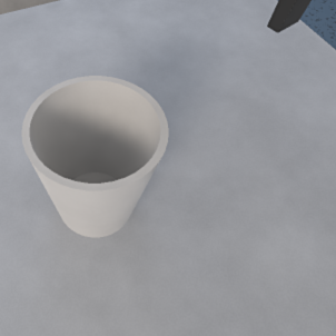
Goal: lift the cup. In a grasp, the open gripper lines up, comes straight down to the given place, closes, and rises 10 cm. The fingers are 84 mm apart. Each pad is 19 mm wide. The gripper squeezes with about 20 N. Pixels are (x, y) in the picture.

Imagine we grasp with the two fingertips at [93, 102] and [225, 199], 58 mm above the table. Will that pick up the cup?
No.
